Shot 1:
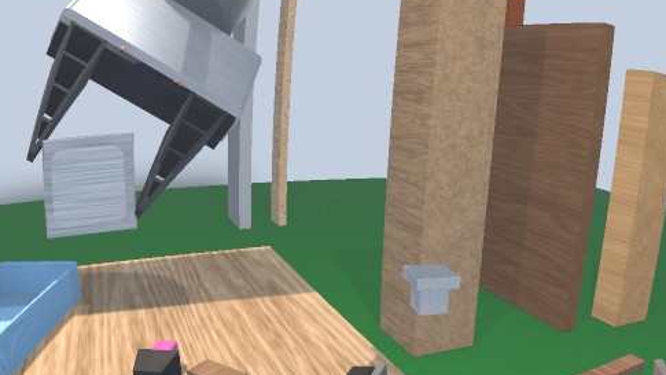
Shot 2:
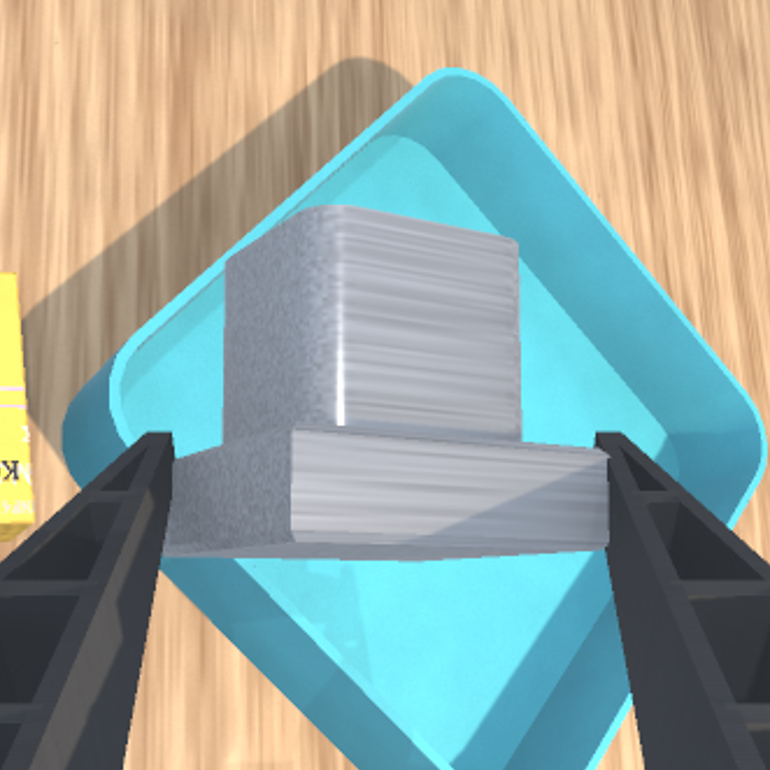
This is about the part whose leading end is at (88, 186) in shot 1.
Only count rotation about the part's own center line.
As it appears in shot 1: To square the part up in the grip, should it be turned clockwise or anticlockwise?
Clockwise
